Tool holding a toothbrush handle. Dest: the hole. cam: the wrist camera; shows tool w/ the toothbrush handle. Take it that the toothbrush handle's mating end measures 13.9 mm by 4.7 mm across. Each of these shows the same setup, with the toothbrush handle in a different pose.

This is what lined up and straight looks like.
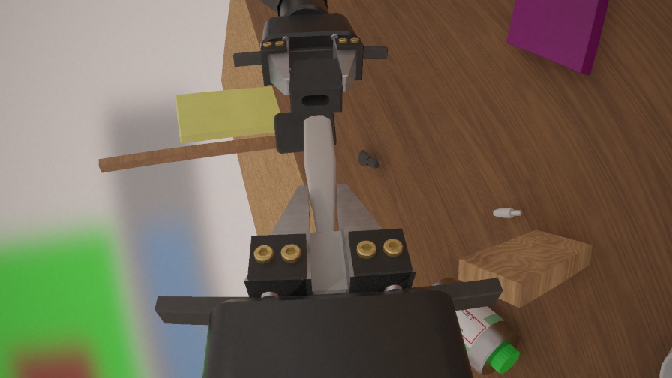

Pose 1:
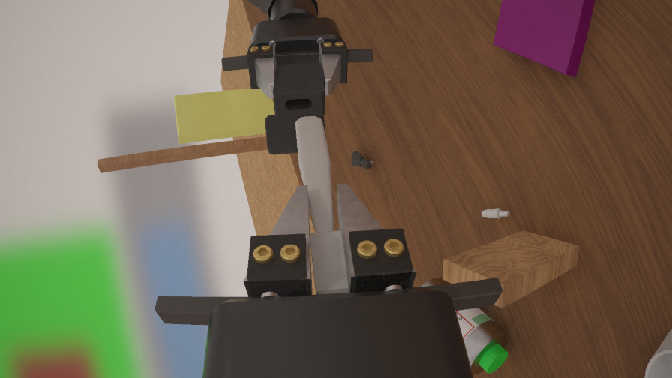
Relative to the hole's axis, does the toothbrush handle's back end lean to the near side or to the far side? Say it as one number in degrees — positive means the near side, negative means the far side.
0.1

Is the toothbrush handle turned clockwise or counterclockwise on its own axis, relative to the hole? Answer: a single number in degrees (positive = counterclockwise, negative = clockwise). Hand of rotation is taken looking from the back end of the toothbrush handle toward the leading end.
0.0

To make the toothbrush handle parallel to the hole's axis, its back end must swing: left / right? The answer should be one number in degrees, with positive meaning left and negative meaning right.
3.1
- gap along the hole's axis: 23.9 mm

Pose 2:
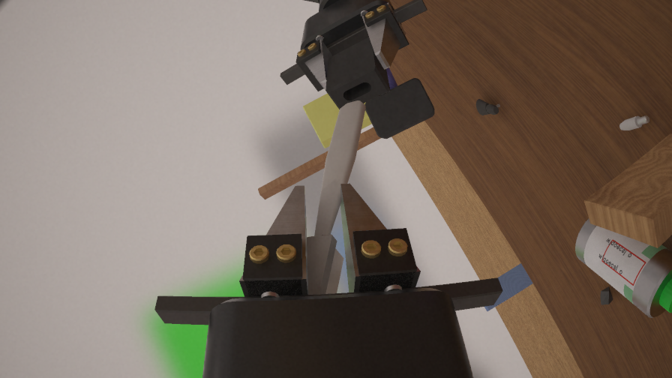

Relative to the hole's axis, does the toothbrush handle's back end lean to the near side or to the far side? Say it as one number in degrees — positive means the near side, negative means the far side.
-5.0

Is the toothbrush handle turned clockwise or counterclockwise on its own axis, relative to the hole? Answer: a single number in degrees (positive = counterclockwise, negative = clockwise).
-6.4

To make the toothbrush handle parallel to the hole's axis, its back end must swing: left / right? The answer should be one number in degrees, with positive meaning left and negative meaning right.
-9.3
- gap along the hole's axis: 10.1 mm
